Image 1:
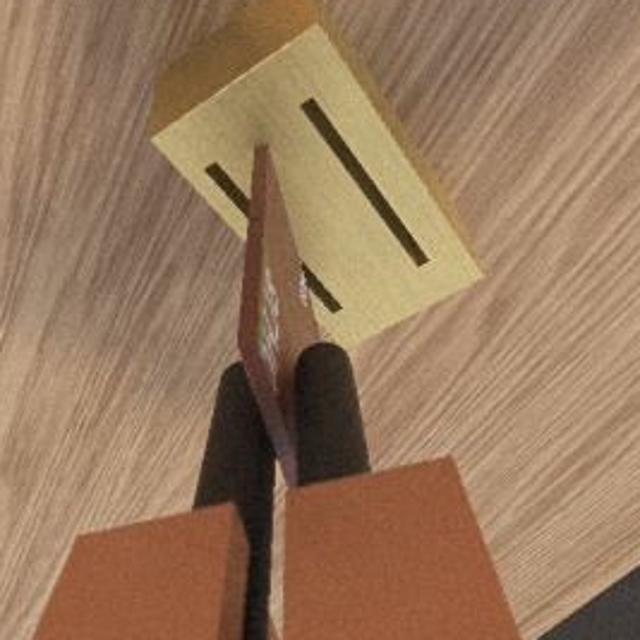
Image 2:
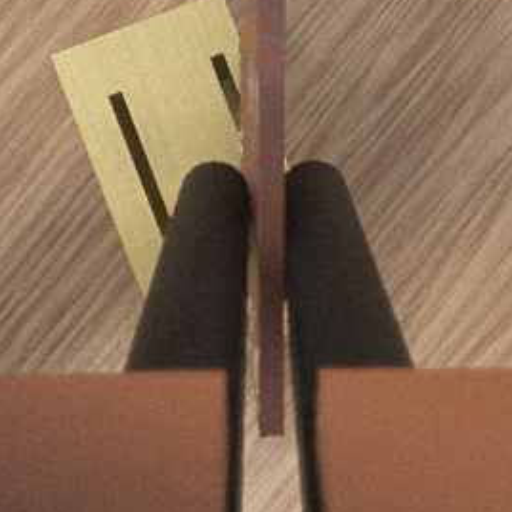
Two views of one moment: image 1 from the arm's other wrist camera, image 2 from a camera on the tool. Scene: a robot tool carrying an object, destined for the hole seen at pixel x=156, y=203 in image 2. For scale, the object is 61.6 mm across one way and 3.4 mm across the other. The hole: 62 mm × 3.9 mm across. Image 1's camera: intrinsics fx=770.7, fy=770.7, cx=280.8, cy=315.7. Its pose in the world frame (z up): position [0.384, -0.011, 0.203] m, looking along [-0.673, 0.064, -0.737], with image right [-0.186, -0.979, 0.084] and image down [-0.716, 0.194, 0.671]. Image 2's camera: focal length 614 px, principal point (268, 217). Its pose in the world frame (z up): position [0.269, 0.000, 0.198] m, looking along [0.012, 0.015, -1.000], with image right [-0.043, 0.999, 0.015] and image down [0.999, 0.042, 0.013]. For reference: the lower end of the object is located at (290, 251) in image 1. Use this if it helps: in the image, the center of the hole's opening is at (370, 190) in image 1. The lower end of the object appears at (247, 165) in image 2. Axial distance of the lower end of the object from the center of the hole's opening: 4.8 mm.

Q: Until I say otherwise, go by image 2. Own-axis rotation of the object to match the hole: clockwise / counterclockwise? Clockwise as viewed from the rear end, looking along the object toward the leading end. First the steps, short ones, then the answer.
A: Across its leading end, its midline runs from (240, 165) to (253, 165)
Matched to the hole, that would run from (240, 167) to (253, 163)
So it's rolled about 20° clockwise
=> Counterclockwise

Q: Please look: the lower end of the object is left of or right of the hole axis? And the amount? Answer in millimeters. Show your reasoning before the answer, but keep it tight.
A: Leading end at (247, 165), hole at (156, 203)
Gap along the axis ≈ 4.8 mm
Pushed straight in, it lands at (247, 166)
Its miss has a component of 90.5 px right
Scale that way ≈ 3.79 px/mm
Offset = 90.5 / 3.79 = 23.9 mm
=> Right, 23.9 mm

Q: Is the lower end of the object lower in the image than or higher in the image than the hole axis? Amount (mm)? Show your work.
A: Leading end at (247, 165), hole at (156, 203)
Gap along the axis ≈ 4.8 mm
Pushed straight in, it lands at (247, 166)
Its miss has a component of 36.9 px up in the image
Scale that way ≈ 3.79 px/mm
Offset = 36.9 / 3.79 = 9.7 mm
=> Higher, 9.7 mm

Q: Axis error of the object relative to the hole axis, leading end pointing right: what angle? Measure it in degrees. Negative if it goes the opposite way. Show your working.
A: Leading end at (247, 165)
50 mm back along its center line: (258, 187)
If it were straight, that would be at (241, 144)
The difference has a component of 16.6 px right
At about 5.68 px/mm, that's 16.6 / 5.68 = 2.9 mm
Its rear end leans asin(2.9 / 50) = 3° that way, so its leading end points left
=> -3

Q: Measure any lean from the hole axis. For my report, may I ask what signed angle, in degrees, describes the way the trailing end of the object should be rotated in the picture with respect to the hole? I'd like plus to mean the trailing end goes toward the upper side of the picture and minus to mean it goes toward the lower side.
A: +8°
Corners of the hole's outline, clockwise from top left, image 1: (299, 105), (312, 96), (430, 261), (417, 267)
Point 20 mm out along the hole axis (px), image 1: (384, 236)
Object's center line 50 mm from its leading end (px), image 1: (291, 369)
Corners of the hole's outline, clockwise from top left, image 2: (107, 96), (121, 90), (205, 310), (192, 315)
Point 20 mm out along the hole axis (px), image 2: (142, 202)
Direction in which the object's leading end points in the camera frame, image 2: [-0.07, -0.16, 0.98]
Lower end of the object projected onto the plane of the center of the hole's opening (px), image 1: (289, 240)
